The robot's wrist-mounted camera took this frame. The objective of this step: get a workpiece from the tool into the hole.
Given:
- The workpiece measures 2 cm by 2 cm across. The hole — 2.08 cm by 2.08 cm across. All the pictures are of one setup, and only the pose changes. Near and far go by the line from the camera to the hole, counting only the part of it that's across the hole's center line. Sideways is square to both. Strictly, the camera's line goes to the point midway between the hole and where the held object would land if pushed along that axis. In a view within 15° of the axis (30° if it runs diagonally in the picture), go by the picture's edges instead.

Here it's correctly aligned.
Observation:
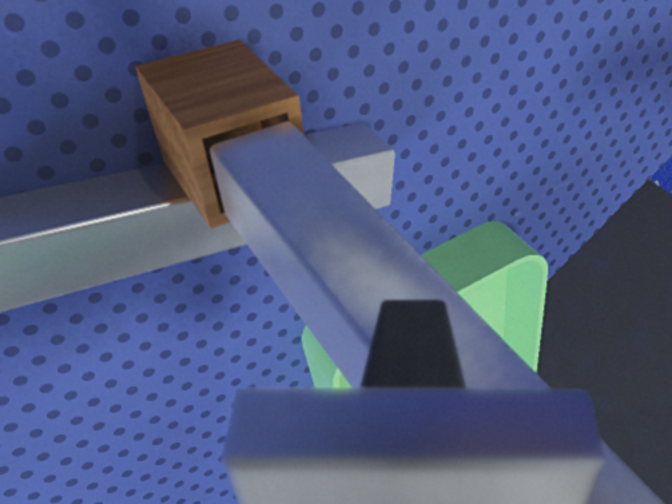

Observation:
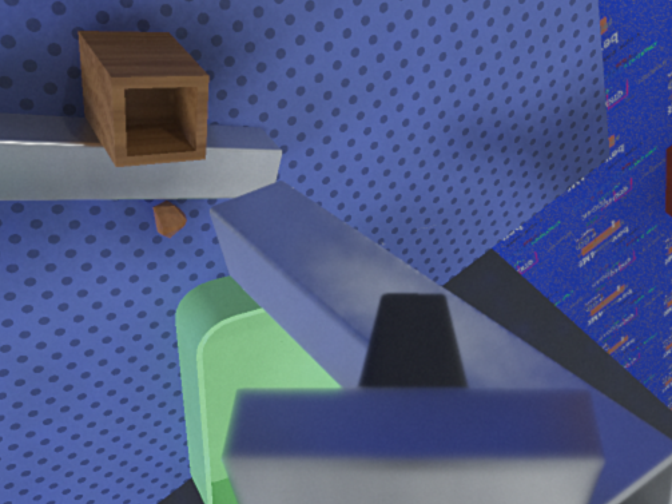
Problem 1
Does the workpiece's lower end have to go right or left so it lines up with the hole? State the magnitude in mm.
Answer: 2.8 mm left
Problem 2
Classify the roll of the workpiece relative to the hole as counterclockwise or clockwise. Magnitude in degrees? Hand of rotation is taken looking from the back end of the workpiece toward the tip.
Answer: 15 degrees counterclockwise
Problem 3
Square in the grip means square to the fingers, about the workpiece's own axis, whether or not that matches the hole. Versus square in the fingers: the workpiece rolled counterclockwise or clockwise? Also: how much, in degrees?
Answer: 0 degrees
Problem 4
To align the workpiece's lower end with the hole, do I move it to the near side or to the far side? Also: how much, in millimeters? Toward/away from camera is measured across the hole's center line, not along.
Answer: 1.7 mm to the near side
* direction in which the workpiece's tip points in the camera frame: [-0.57, -0.43, 0.70]
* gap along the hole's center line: 60.2 mm

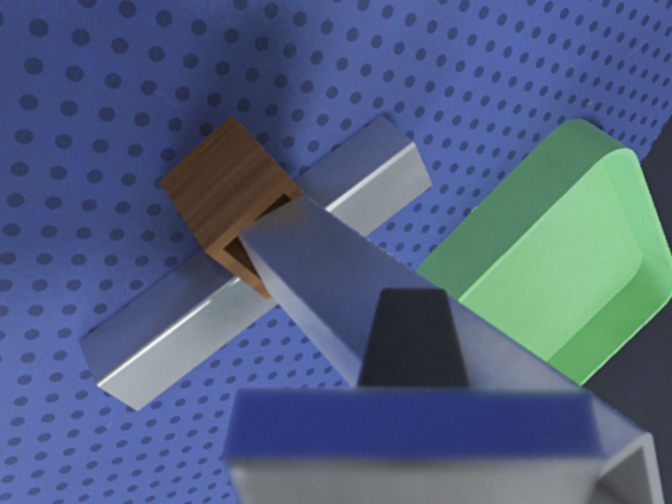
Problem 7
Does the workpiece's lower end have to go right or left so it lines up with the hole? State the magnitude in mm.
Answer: 1.8 mm left
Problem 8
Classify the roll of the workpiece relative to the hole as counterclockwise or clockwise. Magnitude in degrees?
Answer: 18 degrees clockwise
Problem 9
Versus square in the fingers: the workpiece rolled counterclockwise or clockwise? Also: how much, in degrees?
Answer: 11 degrees counterclockwise
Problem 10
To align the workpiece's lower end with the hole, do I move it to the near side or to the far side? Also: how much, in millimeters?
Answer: 1.4 mm to the far side
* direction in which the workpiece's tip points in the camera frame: [-0.48, -0.38, 0.79]
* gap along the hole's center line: 4.9 mm

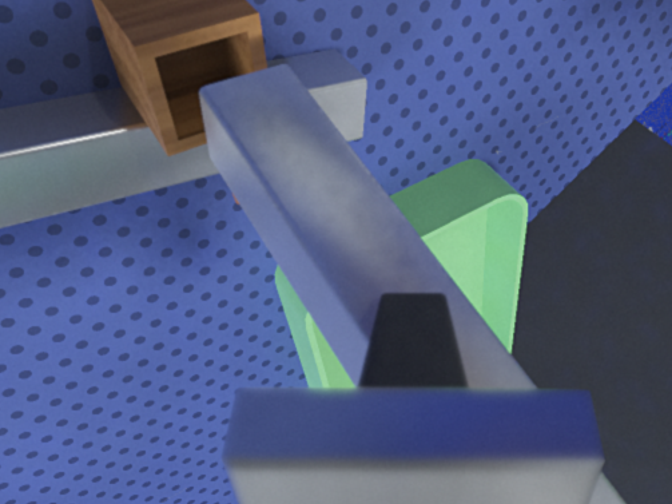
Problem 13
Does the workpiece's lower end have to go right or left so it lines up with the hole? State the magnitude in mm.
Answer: 2.7 mm left
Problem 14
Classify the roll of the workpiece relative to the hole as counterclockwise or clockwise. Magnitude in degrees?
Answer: 1 degree clockwise
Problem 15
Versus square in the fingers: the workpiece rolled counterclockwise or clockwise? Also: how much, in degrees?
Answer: 0 degrees
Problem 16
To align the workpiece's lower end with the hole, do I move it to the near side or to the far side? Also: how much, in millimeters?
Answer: 1.5 mm to the near side
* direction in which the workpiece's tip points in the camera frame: [-0.53, -0.74, 0.41]
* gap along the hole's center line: 12.8 mm

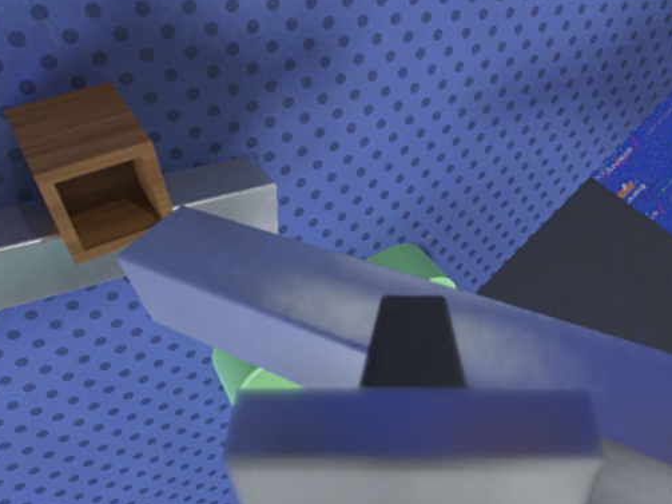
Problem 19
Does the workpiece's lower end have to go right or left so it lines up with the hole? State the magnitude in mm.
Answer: 4.6 mm left
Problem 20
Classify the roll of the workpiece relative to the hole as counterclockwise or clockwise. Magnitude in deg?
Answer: 5 degrees counterclockwise
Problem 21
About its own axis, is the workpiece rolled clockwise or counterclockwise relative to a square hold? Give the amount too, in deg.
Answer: 3 degrees counterclockwise
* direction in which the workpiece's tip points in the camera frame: [-0.82, -0.28, 0.50]
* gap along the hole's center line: 29.3 mm

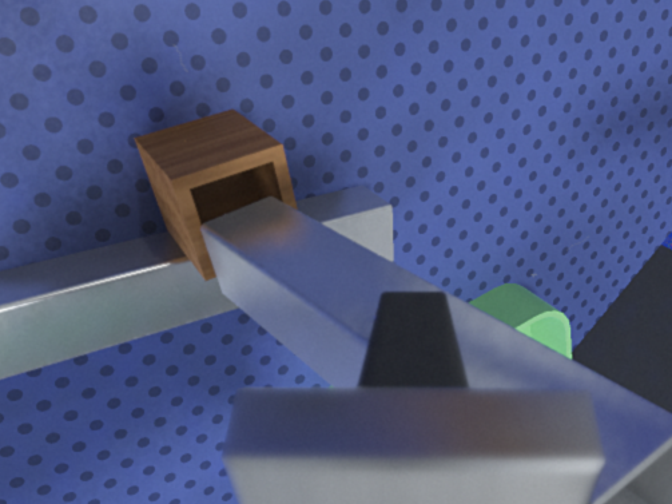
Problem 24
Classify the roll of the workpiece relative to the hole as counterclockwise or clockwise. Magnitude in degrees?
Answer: 0 degrees
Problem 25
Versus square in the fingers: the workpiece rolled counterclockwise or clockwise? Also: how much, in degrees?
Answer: 1 degree clockwise
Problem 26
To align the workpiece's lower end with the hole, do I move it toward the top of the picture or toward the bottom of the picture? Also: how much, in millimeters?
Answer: 8.0 mm up
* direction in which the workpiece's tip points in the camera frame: [-0.61, -0.37, 0.71]
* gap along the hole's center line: 1.7 mm

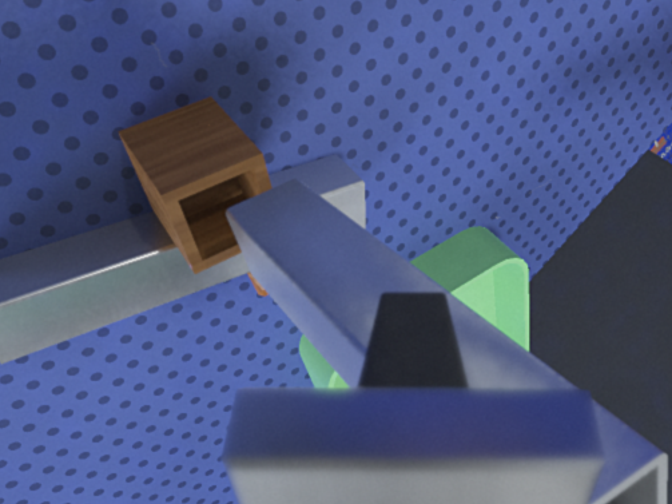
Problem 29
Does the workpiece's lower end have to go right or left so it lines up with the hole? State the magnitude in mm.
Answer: 7.6 mm left
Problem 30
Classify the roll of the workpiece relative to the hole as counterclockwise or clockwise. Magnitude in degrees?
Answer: 1 degree counterclockwise
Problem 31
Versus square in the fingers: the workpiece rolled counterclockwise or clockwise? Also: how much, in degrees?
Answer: 6 degrees counterclockwise
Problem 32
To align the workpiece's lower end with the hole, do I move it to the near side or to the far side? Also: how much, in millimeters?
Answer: 1.0 mm to the far side
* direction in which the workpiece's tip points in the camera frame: [-0.51, -0.43, 0.74]
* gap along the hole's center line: 15.9 mm
